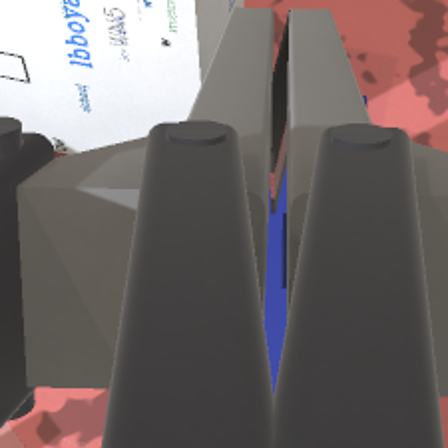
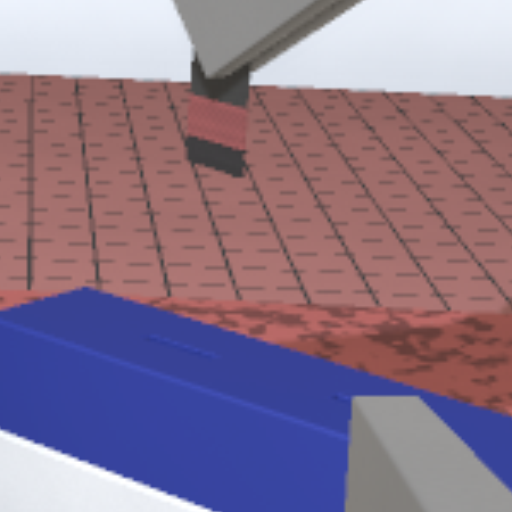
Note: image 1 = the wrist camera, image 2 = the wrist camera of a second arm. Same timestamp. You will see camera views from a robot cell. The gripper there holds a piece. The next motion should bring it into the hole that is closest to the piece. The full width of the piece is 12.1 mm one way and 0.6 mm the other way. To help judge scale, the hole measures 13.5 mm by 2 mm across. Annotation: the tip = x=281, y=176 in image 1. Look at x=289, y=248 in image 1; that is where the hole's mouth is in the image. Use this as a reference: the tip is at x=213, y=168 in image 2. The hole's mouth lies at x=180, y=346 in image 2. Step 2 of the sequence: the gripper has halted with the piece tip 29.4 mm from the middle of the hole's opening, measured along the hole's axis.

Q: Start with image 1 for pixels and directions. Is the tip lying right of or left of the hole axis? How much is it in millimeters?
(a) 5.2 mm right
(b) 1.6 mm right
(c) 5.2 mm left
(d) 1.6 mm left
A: d
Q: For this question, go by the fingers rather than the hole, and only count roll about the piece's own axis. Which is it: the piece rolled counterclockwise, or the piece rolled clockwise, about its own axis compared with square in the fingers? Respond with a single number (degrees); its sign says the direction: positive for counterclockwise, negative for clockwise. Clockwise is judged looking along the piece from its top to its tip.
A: -10.2
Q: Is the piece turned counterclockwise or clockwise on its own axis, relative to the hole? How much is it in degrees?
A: 10.2 deg clockwise
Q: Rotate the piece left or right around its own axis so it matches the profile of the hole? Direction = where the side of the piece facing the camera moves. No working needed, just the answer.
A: right
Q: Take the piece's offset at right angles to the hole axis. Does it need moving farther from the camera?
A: Yes.
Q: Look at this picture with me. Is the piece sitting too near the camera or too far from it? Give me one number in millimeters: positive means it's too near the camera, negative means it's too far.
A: +4.8 mm
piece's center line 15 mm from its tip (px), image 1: x=281, y=112
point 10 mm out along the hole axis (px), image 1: x=291, y=217
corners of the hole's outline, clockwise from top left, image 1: x=284, y=212, x=296, y=212, x=295, y=286, x=283, y=286
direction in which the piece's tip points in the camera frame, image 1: [0.01, 0.60, 0.80]
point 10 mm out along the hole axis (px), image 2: x=185, y=285
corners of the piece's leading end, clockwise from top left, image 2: x=185, y=160, x=188, y=159, x=243, y=177, x=239, y=177
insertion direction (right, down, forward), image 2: [-0.05, 0.91, 0.41]
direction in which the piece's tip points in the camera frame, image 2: [-0.03, 0.91, 0.42]
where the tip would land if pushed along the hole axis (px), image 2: x=197, y=356
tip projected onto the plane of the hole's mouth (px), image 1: x=279, y=275
